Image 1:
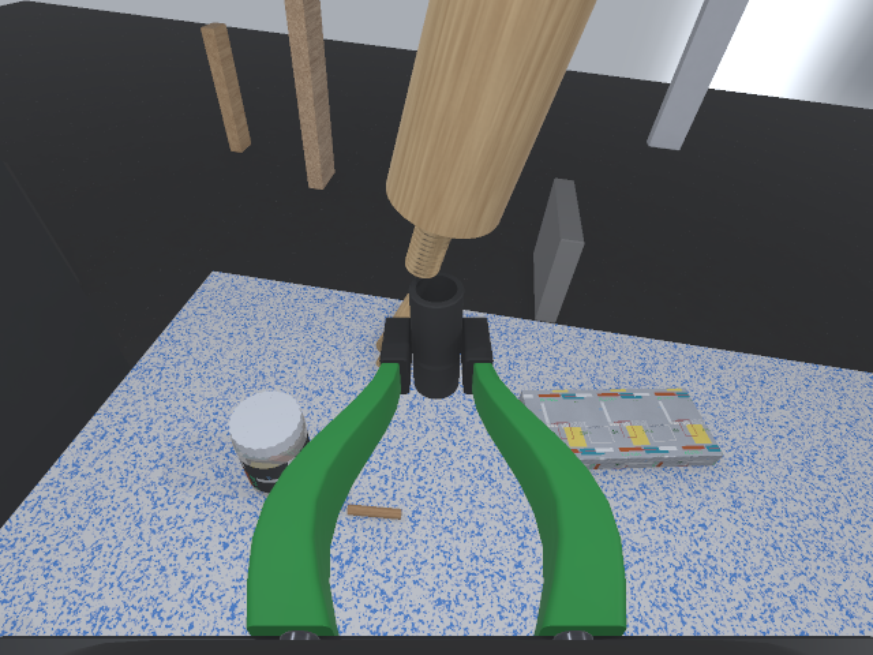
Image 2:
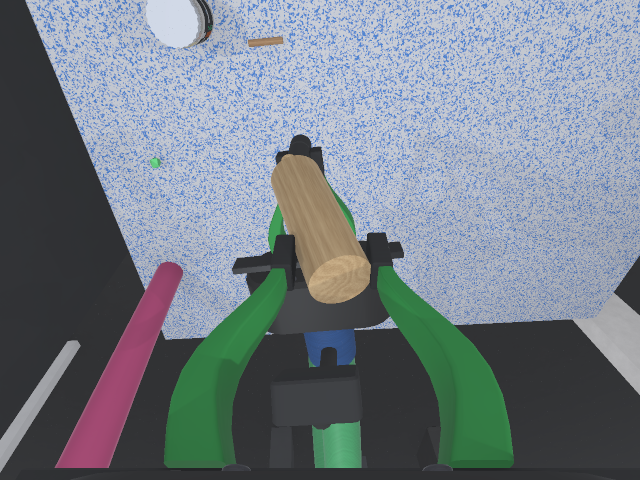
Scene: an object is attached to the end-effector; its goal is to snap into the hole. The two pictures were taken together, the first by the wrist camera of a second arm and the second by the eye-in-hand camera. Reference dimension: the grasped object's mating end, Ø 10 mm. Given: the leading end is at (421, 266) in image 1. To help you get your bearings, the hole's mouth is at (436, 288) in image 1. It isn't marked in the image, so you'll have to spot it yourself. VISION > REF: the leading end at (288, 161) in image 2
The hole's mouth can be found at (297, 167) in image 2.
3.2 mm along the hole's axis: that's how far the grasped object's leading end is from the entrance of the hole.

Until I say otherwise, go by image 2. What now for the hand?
Swing the object's rear end 16° left, pivoting on its leading end. Shift the object 5.8 mm right and 3.7 mm to the far side. Then guide it straight in.
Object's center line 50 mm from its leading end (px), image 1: (484, 80)
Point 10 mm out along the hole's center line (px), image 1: (436, 258)
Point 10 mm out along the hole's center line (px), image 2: (295, 173)
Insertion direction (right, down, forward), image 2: [0.01, -0.58, 0.81]
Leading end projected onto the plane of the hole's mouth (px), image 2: (288, 159)
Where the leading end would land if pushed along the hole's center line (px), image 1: (422, 275)
